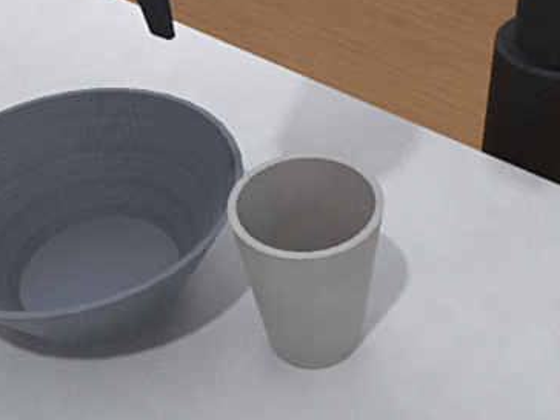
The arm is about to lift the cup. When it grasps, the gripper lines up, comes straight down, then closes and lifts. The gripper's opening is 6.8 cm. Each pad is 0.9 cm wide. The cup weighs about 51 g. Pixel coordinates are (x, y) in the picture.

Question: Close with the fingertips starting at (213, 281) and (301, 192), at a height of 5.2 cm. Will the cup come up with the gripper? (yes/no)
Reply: no
